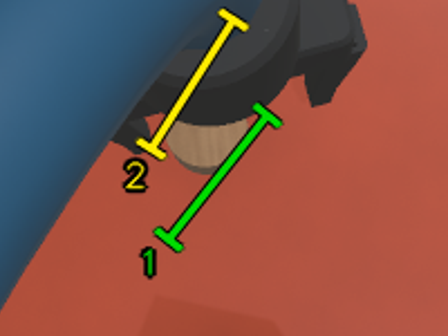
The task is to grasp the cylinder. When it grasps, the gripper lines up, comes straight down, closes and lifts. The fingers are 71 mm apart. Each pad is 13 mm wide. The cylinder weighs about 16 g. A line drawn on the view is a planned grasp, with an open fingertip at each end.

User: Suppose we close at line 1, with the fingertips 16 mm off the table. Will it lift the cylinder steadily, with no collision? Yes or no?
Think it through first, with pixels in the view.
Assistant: Open fingertips: (168, 239) and (267, 115)
Way in: clear.
The fingers overlap it by 9 mm from their tips.
They only catch its edge, so the first finger pushes it aside.
Answer: No
